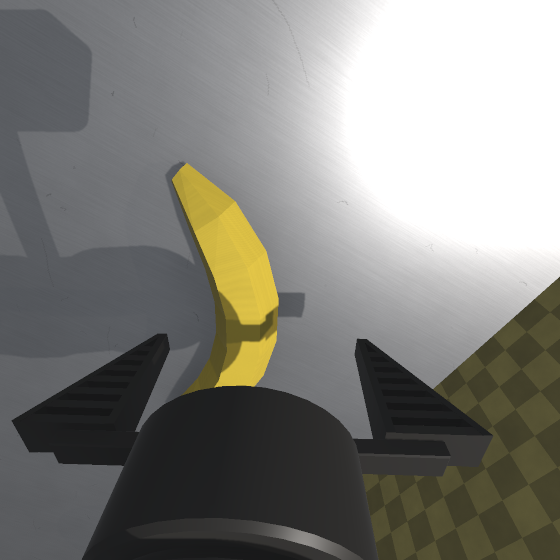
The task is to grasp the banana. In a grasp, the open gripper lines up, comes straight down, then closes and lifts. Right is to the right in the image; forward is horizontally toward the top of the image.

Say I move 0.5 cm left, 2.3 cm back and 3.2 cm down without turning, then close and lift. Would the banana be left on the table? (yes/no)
no

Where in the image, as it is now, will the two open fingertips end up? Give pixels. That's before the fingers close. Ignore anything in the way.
(183, 337) and (333, 341)
